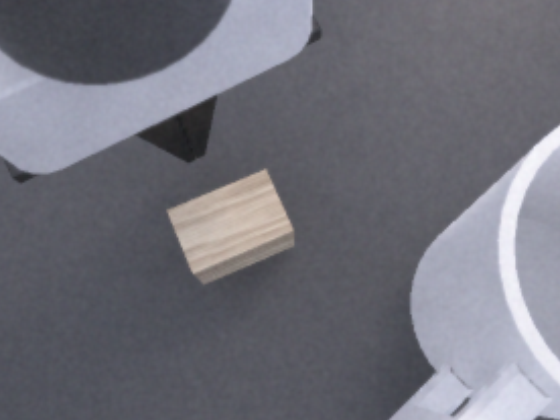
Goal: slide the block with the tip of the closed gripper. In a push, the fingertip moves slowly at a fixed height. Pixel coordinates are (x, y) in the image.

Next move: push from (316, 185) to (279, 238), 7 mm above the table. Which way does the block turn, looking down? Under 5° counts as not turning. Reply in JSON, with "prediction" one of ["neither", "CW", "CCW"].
{"prediction": "CW"}
